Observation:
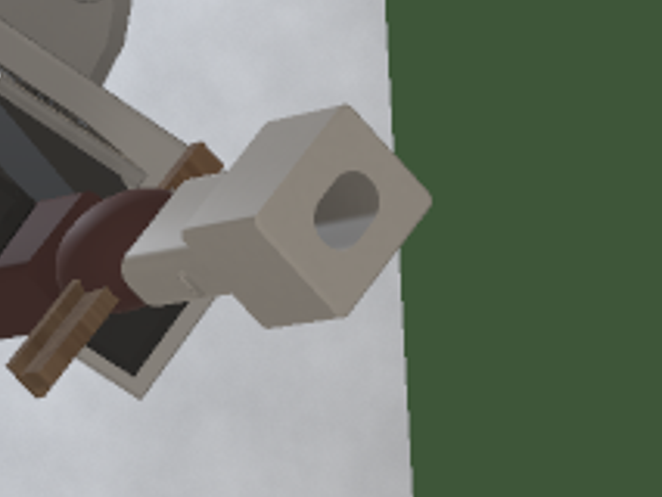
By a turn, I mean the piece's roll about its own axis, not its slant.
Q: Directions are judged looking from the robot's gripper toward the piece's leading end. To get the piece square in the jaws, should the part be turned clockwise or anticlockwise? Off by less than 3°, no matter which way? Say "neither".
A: clockwise
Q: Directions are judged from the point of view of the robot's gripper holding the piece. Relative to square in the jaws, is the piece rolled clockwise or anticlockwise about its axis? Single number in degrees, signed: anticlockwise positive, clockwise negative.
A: +13
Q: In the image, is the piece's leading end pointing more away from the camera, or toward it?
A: toward
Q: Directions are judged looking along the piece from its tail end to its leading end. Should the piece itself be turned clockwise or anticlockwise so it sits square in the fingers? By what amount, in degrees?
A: clockwise, 13°
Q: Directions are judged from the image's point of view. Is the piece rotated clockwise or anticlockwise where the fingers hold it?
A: clockwise
